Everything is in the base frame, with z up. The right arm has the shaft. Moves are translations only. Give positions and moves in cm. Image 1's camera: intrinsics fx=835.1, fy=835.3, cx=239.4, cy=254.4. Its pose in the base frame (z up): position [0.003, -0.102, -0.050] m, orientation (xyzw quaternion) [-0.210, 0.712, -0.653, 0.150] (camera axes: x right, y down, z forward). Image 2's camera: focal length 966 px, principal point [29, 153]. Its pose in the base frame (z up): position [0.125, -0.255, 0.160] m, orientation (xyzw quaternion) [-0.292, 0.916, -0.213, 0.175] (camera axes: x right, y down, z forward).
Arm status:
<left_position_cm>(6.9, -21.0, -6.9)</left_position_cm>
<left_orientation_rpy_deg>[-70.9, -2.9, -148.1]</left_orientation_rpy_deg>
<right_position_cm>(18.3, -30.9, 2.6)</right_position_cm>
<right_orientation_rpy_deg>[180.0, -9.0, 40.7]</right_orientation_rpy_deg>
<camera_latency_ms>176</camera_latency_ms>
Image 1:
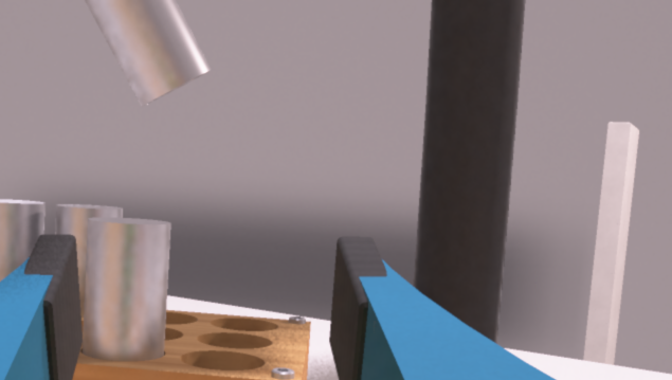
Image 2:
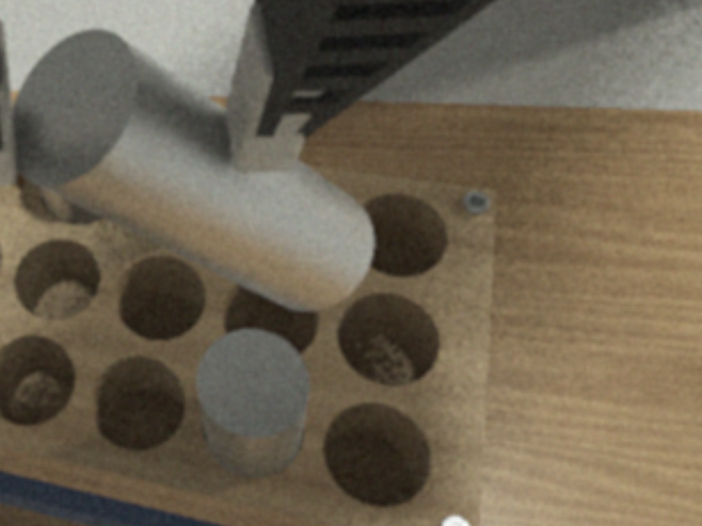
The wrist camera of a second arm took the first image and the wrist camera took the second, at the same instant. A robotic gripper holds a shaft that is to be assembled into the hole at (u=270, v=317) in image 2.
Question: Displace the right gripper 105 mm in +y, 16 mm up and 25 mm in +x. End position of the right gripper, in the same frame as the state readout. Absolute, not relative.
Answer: (20.8, -20.4, 4.2)

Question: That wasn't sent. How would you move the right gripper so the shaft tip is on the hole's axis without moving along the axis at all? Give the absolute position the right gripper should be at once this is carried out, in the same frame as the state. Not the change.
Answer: (19.7, -31.9, 2.6)

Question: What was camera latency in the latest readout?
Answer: 176 ms
